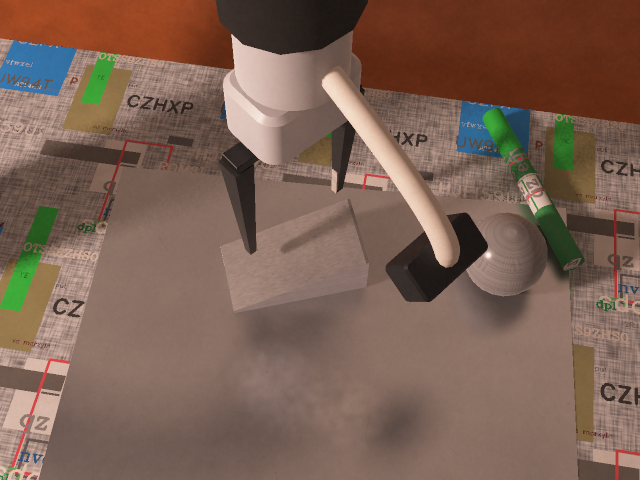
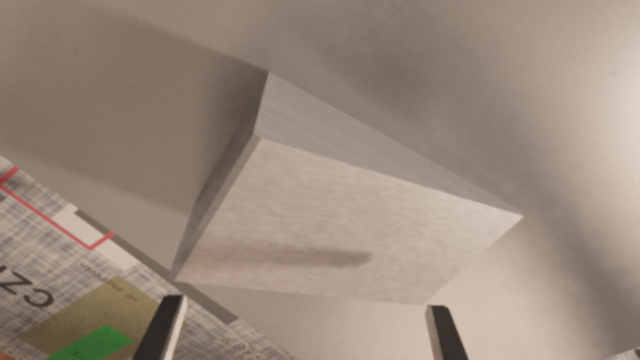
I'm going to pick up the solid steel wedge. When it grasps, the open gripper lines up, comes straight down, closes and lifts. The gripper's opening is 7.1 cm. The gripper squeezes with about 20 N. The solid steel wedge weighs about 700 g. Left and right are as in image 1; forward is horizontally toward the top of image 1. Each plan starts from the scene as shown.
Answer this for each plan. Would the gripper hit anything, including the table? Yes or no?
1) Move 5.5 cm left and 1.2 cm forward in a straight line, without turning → No
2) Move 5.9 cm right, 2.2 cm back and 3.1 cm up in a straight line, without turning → No
